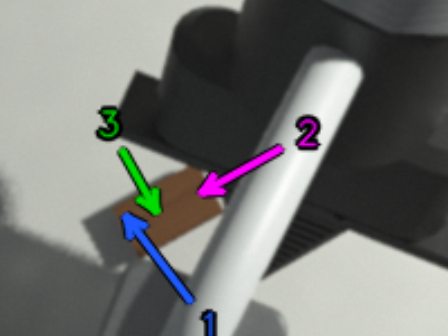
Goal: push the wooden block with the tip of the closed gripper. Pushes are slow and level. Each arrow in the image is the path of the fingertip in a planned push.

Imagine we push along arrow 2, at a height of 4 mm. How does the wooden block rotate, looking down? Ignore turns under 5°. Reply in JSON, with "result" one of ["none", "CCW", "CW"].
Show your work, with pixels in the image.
The push goes from (279, 149) to (202, 192).
In the image, it goes mostly left.
The center of mass is at (168, 210).
The push's line passes through the center of mass.
Pushing left, through the center of mass, slides it with almost no turn.
Answer: {"result": "none"}
